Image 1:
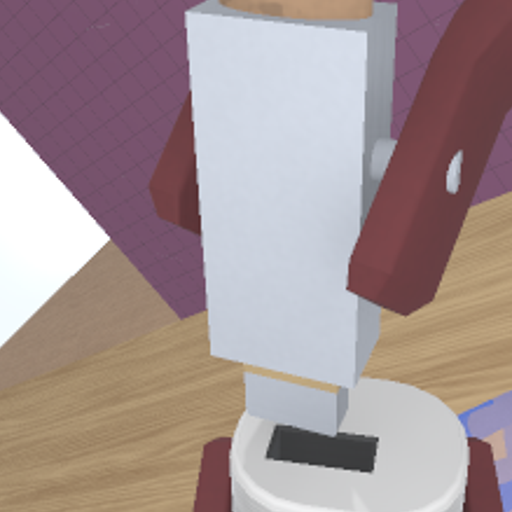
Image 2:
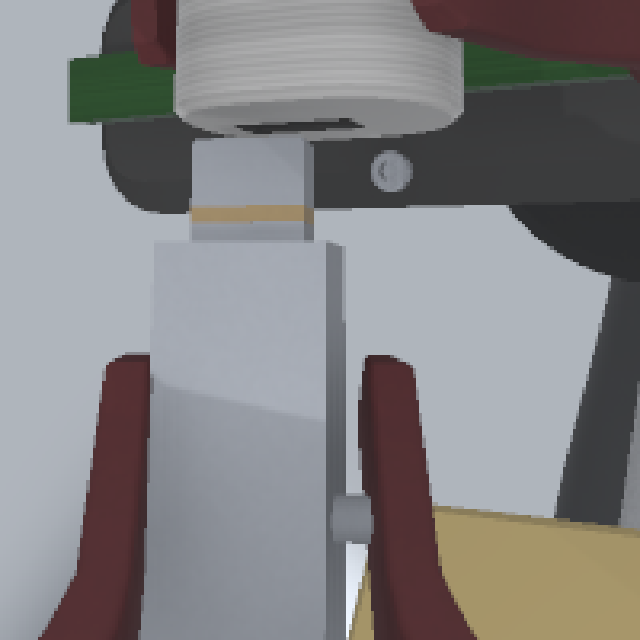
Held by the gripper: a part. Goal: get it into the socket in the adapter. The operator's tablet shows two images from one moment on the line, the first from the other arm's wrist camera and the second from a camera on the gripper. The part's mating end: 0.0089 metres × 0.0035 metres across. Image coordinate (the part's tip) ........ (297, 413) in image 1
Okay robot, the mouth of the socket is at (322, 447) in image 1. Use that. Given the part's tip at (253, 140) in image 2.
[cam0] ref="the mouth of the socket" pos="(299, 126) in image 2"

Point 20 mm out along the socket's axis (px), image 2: (297, 386)

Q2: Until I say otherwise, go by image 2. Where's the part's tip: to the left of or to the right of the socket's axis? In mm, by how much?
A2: 3.7 mm left

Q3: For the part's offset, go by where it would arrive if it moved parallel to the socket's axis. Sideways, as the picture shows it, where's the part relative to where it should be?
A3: Too far left
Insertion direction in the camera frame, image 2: [0.01, -0.97, 0.23]

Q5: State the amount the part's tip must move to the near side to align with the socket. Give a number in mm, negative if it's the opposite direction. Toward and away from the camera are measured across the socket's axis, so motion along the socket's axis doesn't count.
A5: -1.2

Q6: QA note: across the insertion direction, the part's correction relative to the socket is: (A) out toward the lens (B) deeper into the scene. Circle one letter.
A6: B
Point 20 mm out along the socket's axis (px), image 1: (325, 264)
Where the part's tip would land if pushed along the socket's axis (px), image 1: (297, 424)

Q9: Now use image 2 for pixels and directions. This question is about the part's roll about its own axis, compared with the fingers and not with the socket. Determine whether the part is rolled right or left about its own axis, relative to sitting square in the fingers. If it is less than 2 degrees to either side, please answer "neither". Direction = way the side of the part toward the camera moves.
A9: Left

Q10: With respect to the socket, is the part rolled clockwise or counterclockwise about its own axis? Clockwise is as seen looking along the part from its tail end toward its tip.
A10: Clockwise
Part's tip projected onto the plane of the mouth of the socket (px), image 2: (253, 123)
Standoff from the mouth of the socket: 1.4 mm
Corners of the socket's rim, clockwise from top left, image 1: (278, 427), (374, 439), (369, 469), (269, 456)
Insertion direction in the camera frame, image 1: [-0.02, 0.87, 0.50]

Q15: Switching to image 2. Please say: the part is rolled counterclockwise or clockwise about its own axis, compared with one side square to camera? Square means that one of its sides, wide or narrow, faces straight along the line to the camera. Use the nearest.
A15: Counterclockwise

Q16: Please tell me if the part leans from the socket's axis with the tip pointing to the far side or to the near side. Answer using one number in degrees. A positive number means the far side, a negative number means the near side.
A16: 0

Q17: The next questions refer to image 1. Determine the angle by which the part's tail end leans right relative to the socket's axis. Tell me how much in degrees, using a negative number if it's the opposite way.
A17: 0

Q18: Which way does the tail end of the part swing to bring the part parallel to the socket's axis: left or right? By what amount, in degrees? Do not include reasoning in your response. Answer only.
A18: 0 degrees
